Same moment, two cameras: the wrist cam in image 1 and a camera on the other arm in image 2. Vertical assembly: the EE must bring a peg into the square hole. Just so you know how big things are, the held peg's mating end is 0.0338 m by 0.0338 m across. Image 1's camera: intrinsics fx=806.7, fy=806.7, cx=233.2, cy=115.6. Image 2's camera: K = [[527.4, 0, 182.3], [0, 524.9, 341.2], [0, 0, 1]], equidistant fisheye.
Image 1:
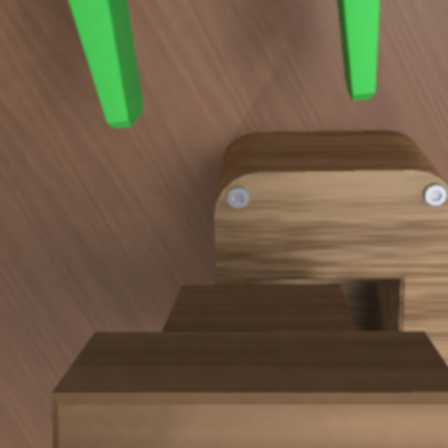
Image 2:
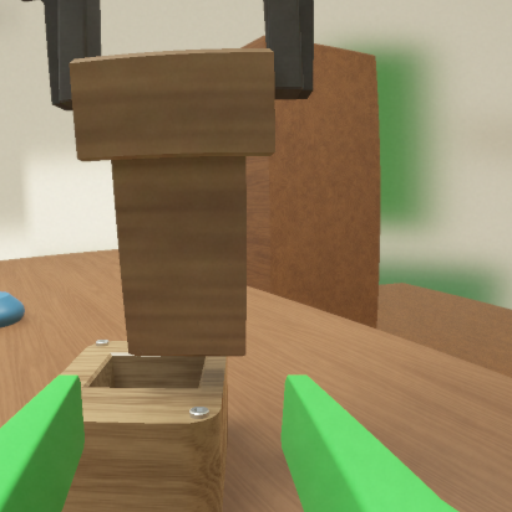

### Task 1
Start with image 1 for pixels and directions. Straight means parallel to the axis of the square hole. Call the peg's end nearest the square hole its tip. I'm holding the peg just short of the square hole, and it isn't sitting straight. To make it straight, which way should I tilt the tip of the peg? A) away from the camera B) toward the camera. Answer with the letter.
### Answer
B
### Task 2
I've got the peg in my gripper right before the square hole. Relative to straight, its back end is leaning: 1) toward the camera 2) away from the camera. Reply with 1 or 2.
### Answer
1
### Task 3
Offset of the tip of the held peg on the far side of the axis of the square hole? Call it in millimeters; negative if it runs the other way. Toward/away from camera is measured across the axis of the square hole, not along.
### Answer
-6.9
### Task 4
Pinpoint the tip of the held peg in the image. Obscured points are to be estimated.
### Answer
[261, 360]
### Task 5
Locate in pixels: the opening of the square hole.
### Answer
[324, 349]
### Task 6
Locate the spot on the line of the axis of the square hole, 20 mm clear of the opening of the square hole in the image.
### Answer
[332, 398]
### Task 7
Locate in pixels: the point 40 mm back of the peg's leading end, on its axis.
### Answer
[260, 438]
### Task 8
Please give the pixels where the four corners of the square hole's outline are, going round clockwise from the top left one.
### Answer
[249, 281], [400, 280], [397, 415], [251, 416]
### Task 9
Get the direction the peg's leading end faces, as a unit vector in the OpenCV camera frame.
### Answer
[0.04, -0.03, 1.00]
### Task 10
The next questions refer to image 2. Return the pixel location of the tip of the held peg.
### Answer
[191, 332]
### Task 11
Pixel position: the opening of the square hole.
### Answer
[150, 368]
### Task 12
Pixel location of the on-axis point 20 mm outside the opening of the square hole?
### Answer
[147, 310]
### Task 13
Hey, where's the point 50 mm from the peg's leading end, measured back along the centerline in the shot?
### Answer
[185, 173]
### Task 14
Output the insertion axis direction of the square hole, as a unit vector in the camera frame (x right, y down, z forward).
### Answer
[0.04, 0.96, 0.27]
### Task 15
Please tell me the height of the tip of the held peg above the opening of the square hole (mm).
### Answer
14.2 mm
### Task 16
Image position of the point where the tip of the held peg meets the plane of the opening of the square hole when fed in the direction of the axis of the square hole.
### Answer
[193, 374]
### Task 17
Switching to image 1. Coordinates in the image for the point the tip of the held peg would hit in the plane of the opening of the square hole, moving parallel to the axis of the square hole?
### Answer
[260, 328]
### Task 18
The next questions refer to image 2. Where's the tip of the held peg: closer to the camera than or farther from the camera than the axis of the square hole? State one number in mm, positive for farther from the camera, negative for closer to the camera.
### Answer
-7.7
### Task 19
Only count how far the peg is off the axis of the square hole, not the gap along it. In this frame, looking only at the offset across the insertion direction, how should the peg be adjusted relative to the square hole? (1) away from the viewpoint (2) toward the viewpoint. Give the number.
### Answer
1
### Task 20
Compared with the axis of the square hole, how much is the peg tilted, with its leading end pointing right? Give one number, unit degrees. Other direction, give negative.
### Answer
0.9
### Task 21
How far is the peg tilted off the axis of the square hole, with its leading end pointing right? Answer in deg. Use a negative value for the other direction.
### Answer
0.9
